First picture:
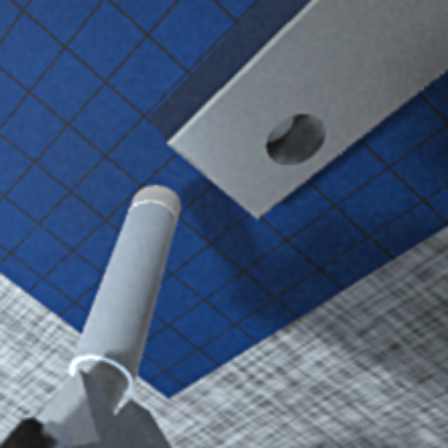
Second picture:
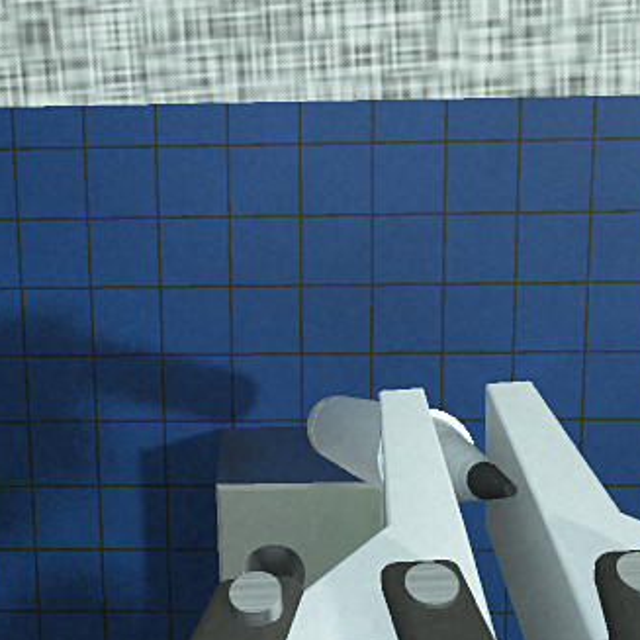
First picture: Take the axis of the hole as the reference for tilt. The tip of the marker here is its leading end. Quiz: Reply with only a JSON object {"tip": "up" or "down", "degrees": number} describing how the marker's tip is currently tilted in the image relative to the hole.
{"tip": "up", "degrees": 12.1}
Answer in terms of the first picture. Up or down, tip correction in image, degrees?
Down 12.1°
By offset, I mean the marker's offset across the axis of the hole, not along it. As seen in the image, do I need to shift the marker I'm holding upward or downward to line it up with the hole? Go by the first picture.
upward
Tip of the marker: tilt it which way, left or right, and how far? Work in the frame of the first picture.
15.1° to the left
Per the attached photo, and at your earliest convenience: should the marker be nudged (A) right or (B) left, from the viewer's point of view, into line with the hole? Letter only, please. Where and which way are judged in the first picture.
A
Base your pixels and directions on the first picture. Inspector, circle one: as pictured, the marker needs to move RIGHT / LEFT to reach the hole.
Right
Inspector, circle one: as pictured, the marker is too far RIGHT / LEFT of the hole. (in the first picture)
Left
